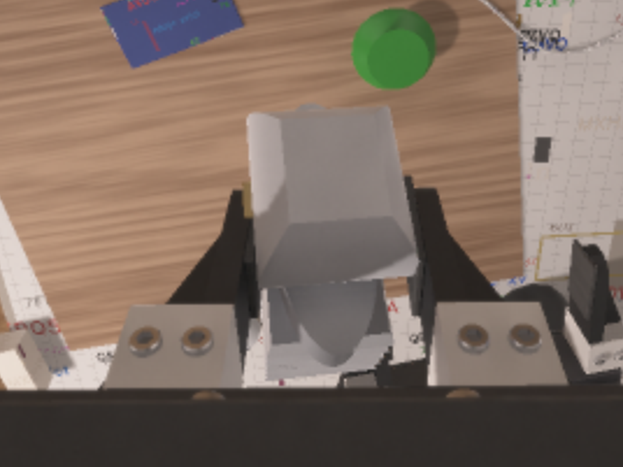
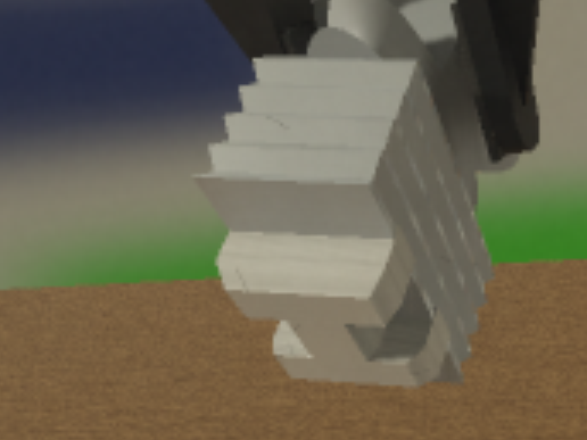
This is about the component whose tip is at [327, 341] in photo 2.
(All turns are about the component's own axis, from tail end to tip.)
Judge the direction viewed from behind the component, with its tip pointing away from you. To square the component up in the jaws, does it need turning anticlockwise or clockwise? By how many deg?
clockwise, 7°

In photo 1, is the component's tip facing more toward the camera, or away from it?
away

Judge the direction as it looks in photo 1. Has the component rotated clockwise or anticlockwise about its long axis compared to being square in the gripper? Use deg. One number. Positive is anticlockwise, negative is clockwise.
7

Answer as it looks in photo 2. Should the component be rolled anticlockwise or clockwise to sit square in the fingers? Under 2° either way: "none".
anticlockwise

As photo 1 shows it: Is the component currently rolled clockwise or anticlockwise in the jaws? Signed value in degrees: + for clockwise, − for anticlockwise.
-7
